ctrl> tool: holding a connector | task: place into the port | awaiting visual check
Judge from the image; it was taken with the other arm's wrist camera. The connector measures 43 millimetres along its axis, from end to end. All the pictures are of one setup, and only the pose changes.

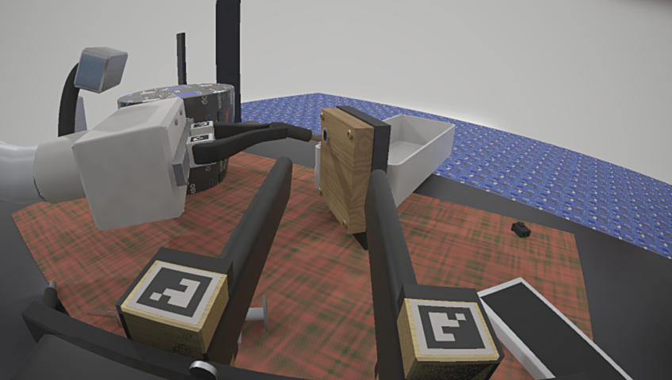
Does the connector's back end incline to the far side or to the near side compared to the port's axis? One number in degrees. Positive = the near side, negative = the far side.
18
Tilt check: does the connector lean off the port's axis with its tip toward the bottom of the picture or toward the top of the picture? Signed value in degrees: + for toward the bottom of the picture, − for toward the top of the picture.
15

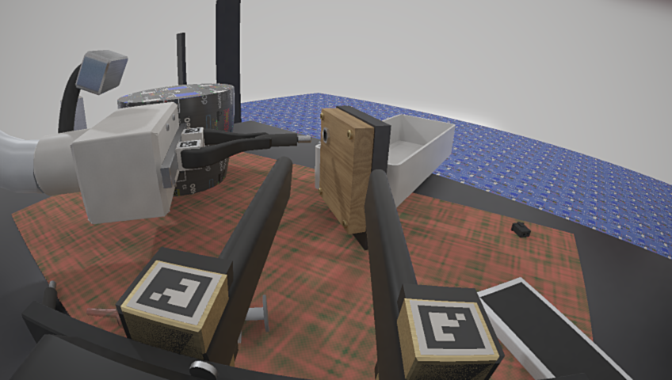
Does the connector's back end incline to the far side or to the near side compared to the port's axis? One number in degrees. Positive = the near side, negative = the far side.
-12
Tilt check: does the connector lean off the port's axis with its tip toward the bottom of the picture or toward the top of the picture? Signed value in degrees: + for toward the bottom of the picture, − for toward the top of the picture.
2

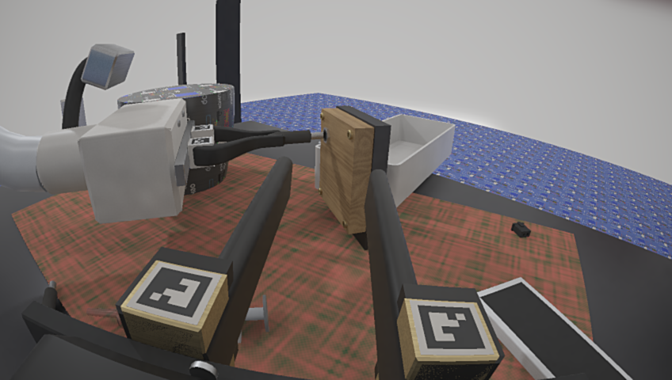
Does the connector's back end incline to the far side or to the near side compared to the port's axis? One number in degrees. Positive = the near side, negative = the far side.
0
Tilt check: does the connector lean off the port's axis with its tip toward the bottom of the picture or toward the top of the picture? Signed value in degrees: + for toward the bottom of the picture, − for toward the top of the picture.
0
